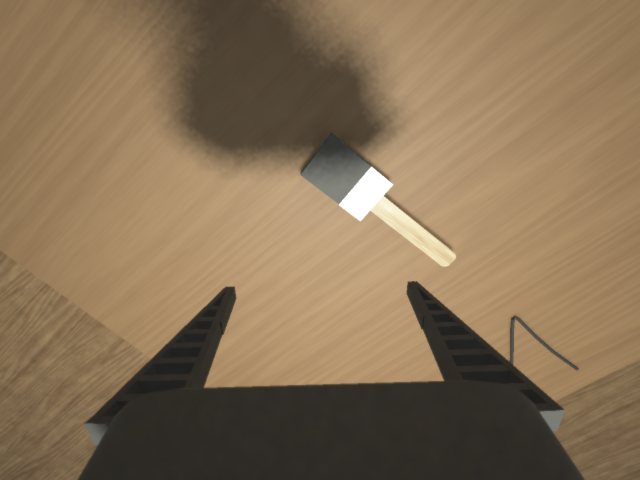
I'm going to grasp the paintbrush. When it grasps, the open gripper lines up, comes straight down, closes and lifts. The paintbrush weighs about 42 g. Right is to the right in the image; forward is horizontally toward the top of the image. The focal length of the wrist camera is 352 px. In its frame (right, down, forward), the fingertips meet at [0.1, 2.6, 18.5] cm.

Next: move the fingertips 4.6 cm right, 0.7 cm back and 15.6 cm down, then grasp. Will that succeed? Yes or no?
Yes

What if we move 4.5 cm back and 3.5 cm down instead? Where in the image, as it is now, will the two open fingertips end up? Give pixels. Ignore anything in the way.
[253, 320] and [387, 316]

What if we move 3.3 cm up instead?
[220, 333] and [424, 327]

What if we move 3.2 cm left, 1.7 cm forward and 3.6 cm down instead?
[190, 235] and [341, 231]

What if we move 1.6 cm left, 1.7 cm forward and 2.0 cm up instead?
[187, 284] and [386, 279]

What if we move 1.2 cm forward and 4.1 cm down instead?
[247, 238] and [393, 234]

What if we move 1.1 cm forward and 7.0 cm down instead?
[254, 222] and [384, 219]

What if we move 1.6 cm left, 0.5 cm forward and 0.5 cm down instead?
[206, 280] and [376, 275]

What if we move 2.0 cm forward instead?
[231, 258] and [411, 252]
